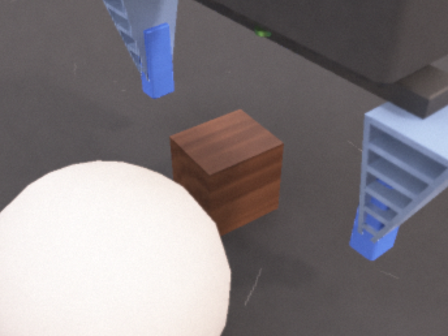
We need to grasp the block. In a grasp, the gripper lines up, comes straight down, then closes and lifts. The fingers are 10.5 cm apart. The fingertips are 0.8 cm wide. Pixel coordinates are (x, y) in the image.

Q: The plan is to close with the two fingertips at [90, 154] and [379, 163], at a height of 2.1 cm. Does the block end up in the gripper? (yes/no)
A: yes
